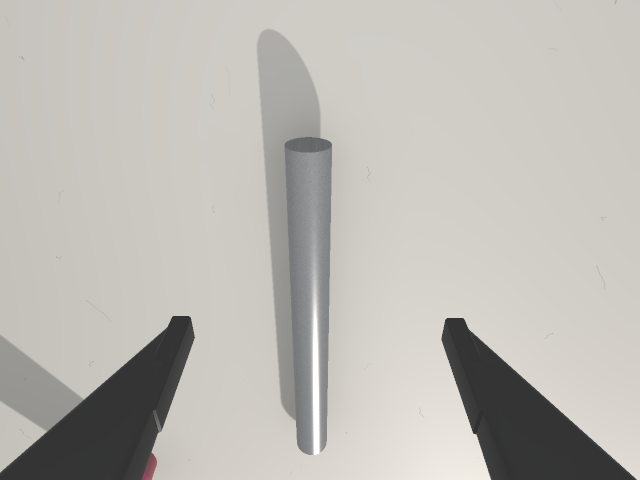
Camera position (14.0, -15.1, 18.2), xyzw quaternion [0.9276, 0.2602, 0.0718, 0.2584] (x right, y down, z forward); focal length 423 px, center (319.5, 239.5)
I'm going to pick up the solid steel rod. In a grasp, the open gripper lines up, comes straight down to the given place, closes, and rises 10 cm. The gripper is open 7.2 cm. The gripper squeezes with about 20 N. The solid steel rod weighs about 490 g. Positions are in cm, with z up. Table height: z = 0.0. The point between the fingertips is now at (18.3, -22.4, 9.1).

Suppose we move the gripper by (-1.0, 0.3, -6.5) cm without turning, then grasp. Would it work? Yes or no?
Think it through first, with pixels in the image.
Open fingertips: (213, 203) and (389, 205)
Their height above the table: 2.6 cm
Way in: clear.
Between the pads: nothing. They close 0.6 cm short of it.
Answer: No

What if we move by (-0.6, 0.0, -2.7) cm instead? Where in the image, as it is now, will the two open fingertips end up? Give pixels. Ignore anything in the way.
(196, 265) and (409, 267)

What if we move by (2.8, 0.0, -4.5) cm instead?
(287, 274) and (468, 276)

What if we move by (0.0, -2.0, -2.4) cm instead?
(189, 315) and (389, 317)

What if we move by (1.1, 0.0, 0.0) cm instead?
(227, 341) and (471, 342)

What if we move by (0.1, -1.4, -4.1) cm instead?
(210, 277) and (395, 279)

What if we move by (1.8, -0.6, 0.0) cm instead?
(239, 362) and (474, 363)

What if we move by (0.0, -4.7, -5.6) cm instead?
(185, 307) and (345, 308)
